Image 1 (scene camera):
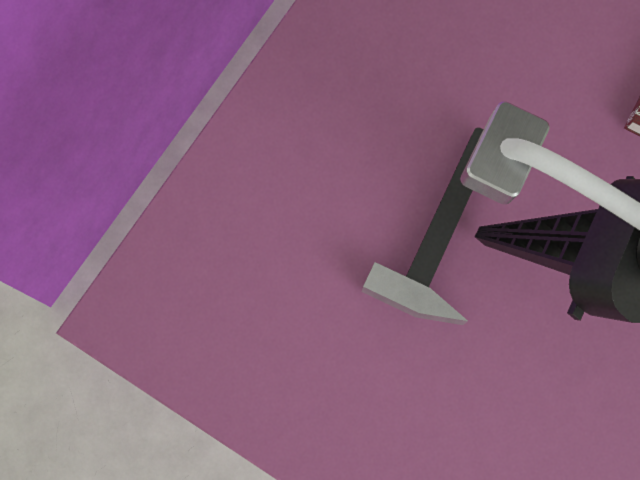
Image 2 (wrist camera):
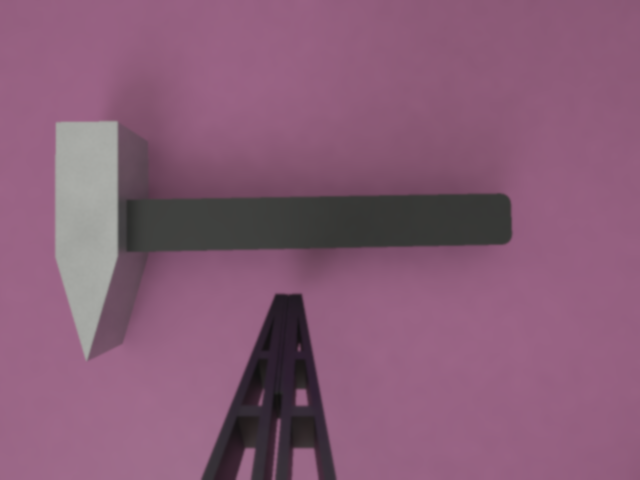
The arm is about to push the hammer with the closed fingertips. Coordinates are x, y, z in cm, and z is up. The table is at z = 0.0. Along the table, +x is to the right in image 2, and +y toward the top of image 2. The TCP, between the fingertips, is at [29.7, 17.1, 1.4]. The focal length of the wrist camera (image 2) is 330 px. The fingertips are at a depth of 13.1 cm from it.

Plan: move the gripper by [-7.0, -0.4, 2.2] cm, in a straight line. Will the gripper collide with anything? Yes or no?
No
